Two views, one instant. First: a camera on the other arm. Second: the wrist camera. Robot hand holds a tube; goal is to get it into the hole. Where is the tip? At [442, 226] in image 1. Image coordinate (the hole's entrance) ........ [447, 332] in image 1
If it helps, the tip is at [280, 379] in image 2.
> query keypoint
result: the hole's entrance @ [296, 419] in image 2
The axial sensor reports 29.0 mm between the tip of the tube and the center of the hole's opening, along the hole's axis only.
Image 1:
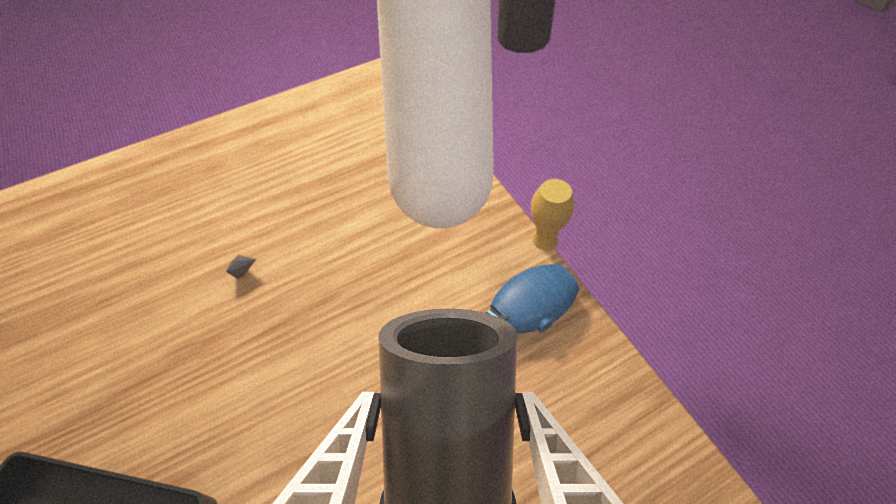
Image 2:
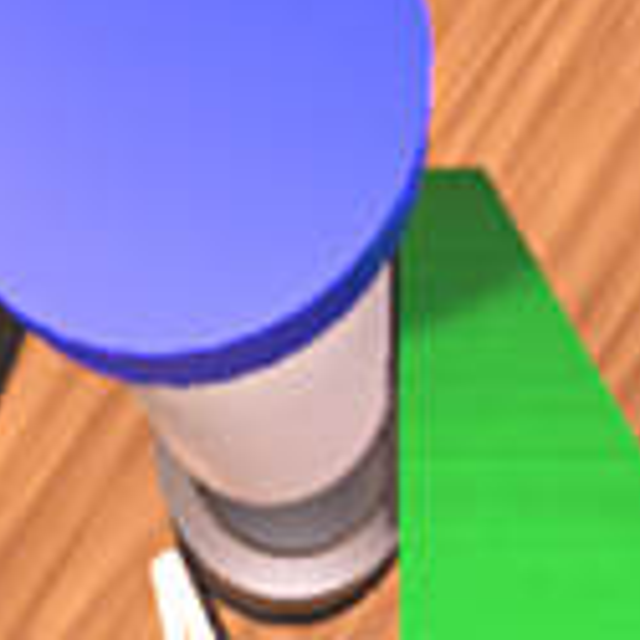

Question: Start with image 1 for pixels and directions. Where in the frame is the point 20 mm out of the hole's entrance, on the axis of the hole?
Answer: [447, 261]

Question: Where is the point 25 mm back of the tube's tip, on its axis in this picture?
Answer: [438, 128]

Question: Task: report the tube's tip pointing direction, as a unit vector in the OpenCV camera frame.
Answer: [0.04, 0.98, 0.20]

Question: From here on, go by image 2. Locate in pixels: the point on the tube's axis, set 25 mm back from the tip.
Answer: [267, 338]

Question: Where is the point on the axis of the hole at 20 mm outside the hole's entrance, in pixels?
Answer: [296, 397]

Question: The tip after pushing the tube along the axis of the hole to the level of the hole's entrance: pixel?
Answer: [281, 413]

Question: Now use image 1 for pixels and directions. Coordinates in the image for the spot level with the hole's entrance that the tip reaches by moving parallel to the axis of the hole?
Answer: [443, 330]

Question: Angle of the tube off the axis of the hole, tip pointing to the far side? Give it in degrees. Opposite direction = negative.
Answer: -2

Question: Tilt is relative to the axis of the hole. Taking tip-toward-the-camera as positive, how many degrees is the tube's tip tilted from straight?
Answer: 2 degrees

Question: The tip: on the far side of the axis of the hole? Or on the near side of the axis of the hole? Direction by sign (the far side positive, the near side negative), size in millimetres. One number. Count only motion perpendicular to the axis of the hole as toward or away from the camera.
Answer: 1.7

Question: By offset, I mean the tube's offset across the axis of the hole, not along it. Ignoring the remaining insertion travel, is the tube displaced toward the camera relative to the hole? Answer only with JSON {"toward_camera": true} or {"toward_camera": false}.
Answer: {"toward_camera": false}

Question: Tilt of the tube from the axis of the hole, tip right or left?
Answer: Right

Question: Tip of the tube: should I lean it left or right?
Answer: Left.

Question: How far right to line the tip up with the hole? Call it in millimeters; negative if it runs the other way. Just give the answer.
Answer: 1.4

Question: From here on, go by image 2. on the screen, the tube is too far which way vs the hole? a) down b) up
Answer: b
